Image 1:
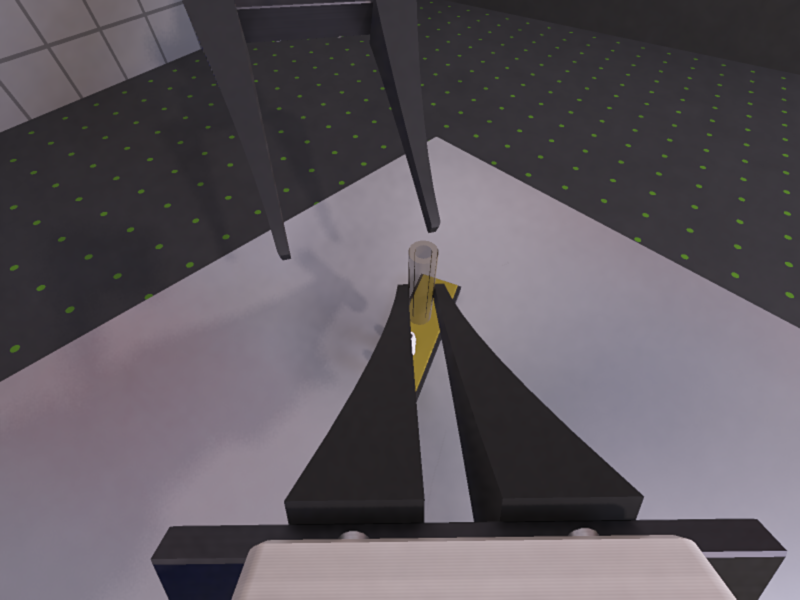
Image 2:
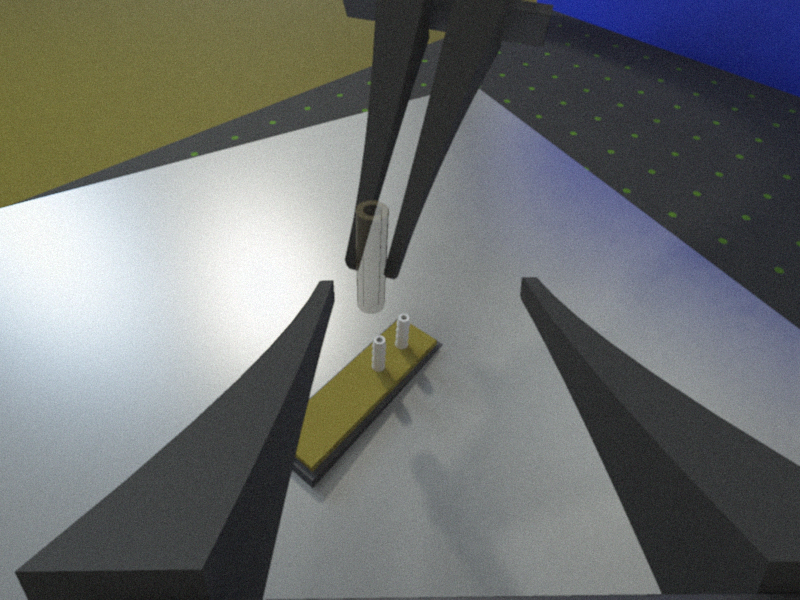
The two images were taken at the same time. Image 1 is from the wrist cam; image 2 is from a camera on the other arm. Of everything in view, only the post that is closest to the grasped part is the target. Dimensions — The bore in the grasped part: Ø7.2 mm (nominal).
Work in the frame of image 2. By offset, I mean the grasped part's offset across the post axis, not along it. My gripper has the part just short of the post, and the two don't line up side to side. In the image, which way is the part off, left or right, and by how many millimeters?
Left, 4.5 mm
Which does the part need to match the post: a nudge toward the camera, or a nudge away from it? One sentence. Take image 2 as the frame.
It needs a nudge toward the camera.
